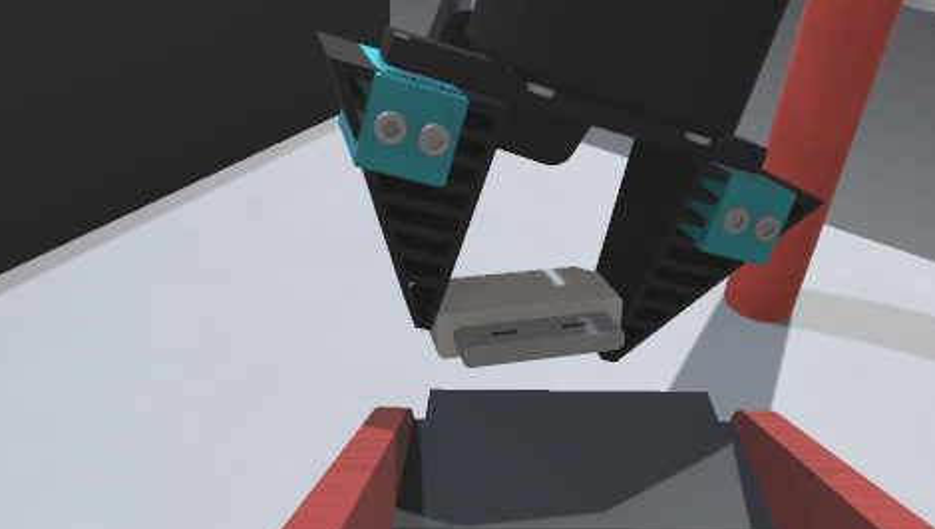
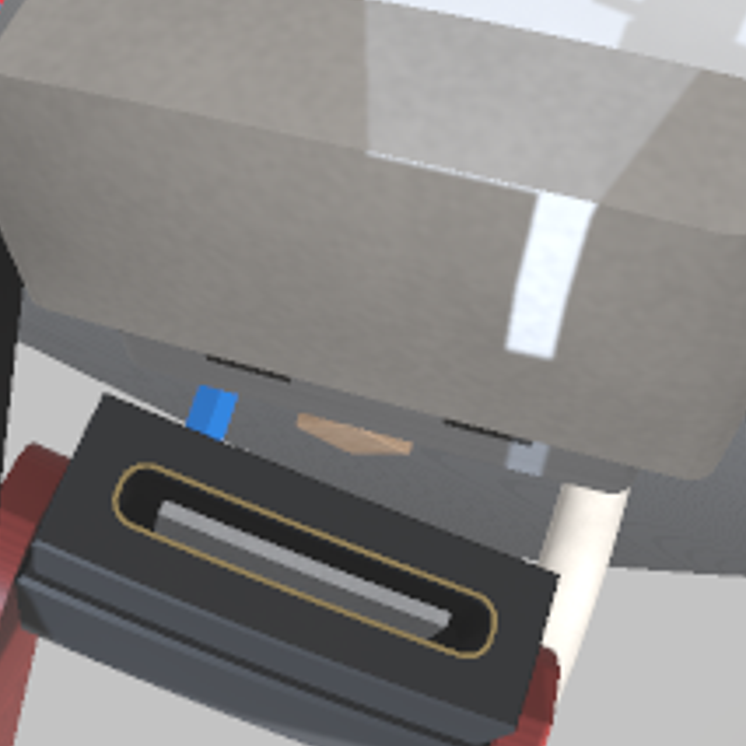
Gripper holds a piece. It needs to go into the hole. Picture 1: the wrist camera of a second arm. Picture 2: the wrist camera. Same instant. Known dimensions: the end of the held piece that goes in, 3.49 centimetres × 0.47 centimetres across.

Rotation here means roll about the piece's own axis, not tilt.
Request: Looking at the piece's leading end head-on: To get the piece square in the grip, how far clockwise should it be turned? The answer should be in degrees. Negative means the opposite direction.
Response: 18
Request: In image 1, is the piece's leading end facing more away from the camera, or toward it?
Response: toward
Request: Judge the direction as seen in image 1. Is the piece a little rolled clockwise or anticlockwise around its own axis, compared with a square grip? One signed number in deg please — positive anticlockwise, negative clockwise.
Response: 18
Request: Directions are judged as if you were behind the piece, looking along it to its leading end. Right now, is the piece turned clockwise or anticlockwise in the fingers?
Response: clockwise
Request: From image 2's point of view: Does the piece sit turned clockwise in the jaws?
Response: yes
